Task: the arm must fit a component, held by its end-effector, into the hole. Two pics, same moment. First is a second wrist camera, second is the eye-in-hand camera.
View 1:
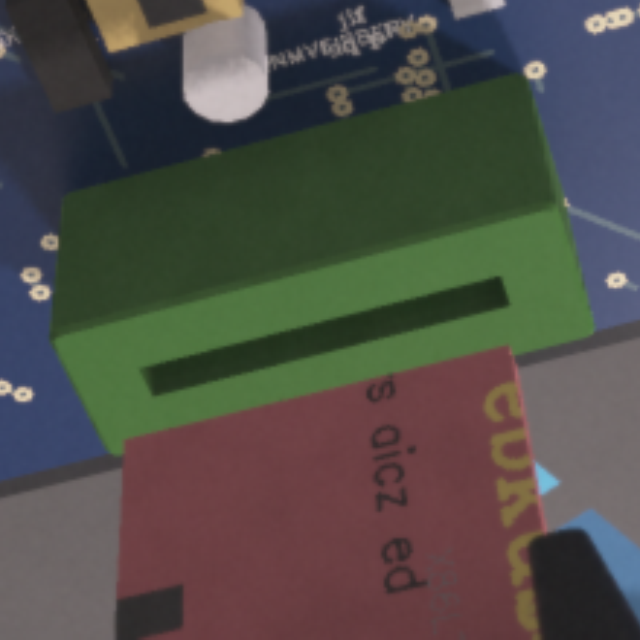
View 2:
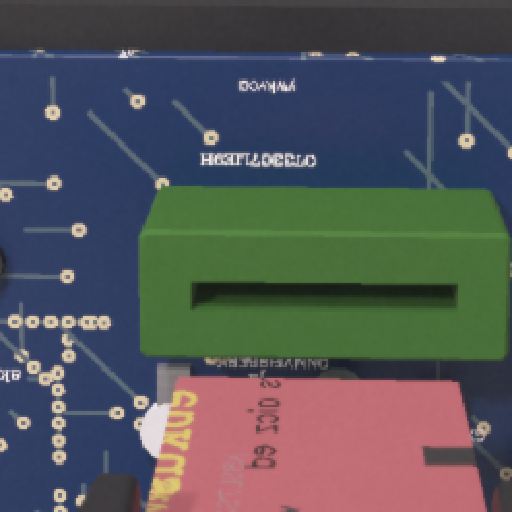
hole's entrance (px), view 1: [323, 337]
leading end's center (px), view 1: [319, 401]
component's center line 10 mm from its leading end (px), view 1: [328, 536]
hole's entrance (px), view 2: [324, 297]
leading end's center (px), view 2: [317, 389]
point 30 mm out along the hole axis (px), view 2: [324, 457]
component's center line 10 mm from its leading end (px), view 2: [317, 446]
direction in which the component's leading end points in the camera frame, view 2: [0.01, -0.13, 0.99]
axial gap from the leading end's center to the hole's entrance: 1.0 cm
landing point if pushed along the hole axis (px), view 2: [318, 342]
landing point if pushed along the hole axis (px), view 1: [312, 288]
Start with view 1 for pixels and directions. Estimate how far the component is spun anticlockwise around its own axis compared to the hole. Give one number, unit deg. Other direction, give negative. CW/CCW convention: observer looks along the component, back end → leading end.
0
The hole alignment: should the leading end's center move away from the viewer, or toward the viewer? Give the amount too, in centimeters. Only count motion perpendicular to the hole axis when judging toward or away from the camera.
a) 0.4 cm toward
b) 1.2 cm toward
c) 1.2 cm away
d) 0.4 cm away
d
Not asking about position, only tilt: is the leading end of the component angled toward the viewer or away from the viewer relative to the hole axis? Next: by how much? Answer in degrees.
0°
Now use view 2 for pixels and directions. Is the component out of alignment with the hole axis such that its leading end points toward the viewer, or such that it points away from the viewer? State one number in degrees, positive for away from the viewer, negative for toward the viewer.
0
